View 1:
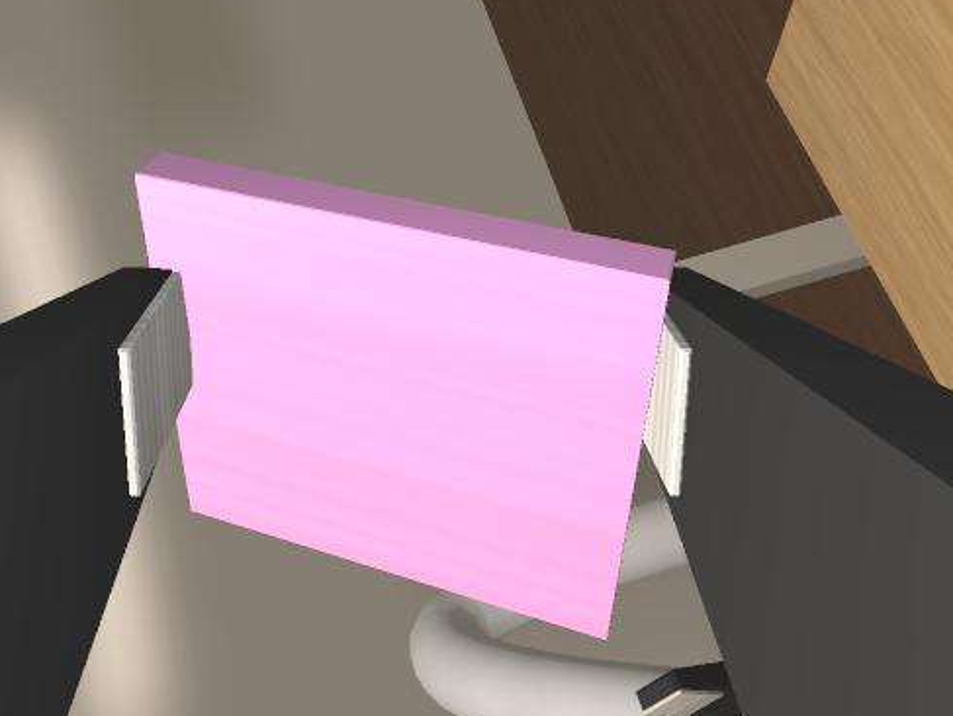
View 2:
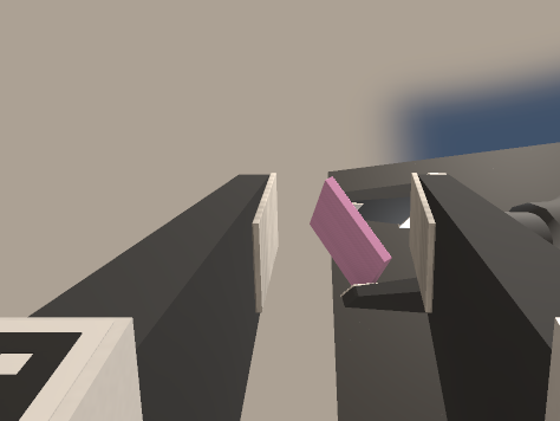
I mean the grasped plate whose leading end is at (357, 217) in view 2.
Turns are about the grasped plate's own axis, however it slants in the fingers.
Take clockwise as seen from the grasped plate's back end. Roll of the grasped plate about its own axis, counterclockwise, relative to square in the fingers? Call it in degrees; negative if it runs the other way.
-20
